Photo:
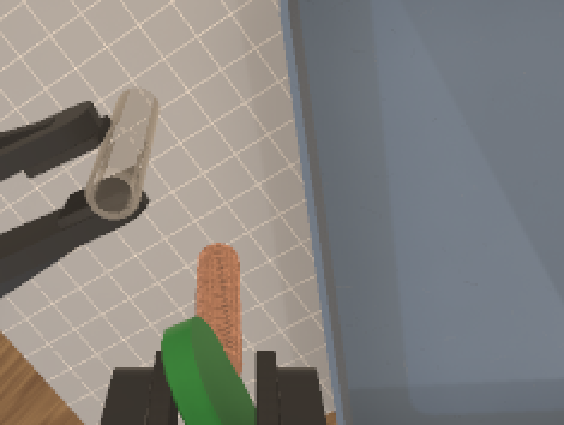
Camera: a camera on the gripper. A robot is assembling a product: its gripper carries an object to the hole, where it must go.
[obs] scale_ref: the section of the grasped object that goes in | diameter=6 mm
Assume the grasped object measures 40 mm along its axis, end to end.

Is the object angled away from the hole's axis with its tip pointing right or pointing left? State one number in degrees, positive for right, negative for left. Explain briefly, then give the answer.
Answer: Tip at (218, 260)
30 mm back along its center line: (217, 388)
If it were straight, that would be at (214, 380)
The difference has a component of 4.1 px right
At about 8.89 px/mm, that's 4.1 / 8.89 = 0.5 mm
Its tail end leans asin(0.5 / 30) = 1° that way, so its tip points left
So: -1

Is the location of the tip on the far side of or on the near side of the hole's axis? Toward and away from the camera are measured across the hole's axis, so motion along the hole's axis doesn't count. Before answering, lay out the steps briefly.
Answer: Tip at (218, 260), hole at (112, 195)
Gap along the axis ≈ 28.3 mm
Pushed straight in, it lands at (220, 184)
Its miss has a component of 27.8 px to the near side
Scale that way ≈ 5.55 px/mm
Offset = 27.8 / 5.55 = 5.0 mm
So: near side
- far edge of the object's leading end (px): (215, 278)
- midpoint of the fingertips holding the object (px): (216, 393)
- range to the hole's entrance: 16.7 cm
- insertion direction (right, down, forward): [0.02, -0.39, 0.92]
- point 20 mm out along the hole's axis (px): (97, 247)
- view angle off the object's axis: 29°
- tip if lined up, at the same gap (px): (90, 272)
